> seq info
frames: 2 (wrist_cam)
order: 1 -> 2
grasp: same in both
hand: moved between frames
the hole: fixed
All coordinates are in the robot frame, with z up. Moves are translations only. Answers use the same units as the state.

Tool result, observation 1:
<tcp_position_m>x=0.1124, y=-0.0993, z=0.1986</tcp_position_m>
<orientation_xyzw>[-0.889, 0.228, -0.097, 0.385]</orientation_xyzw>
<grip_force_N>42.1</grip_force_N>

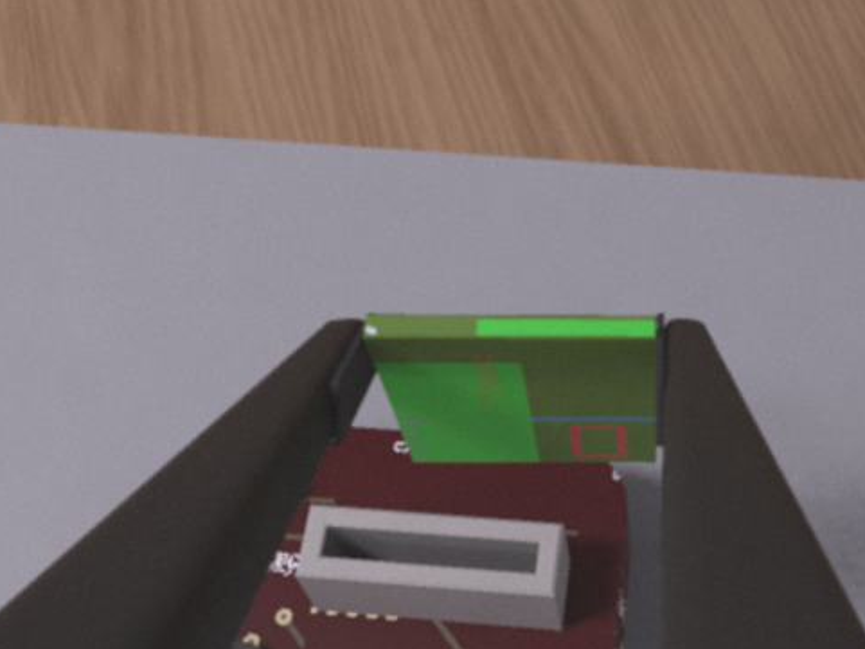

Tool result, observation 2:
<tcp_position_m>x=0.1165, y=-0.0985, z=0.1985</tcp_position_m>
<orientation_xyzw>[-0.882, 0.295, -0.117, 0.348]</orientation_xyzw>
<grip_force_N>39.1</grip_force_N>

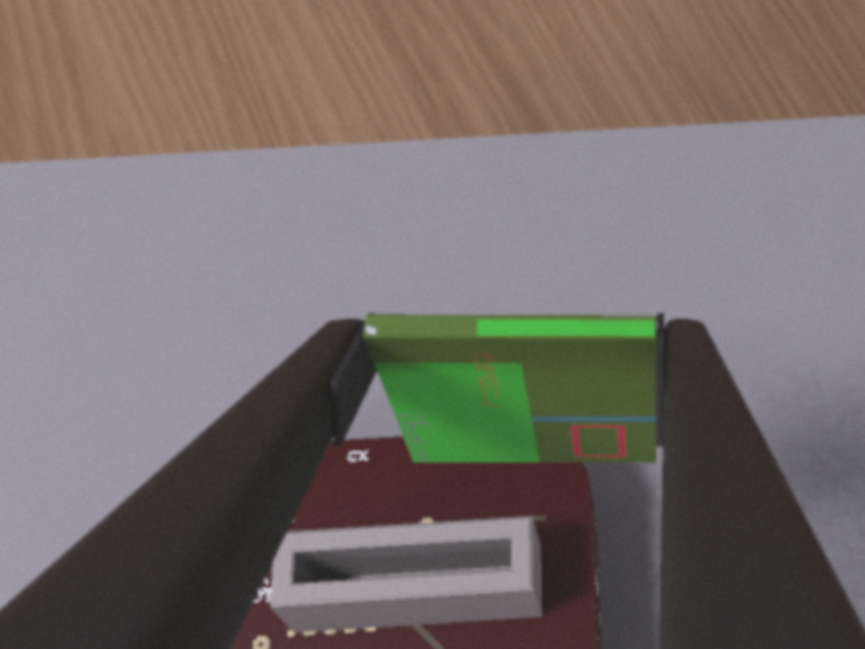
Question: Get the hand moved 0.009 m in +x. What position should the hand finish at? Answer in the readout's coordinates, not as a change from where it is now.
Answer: x=0.1255, y=-0.0985, z=0.1985
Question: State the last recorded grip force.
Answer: 39.1 N
